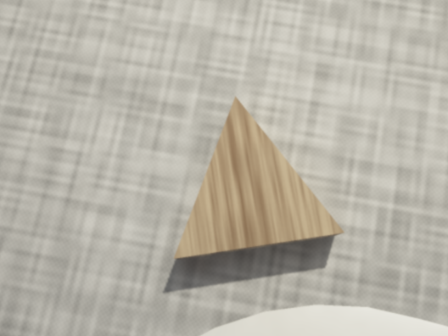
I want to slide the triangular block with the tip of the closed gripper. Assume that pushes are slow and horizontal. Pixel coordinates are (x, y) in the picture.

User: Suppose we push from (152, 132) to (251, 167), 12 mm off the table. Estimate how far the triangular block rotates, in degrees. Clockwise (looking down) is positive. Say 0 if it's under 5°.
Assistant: 28

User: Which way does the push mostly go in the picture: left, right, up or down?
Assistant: right
